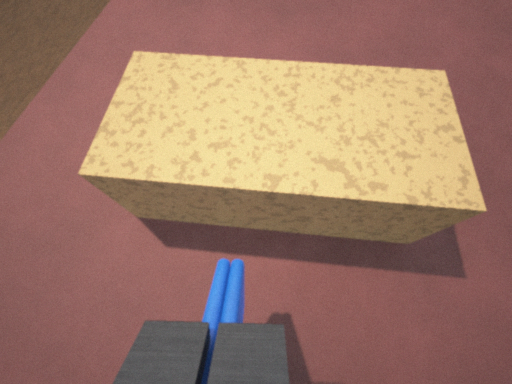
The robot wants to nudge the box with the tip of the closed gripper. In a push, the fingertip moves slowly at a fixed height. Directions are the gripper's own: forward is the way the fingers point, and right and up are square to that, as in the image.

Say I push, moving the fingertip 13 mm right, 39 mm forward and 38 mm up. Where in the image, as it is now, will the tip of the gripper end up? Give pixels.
(269, 157)

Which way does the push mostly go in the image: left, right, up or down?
up

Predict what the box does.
It slides along with almost no turn.

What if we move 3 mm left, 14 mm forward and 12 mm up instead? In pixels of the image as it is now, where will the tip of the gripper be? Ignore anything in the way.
(227, 234)

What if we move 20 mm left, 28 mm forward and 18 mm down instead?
(198, 271)
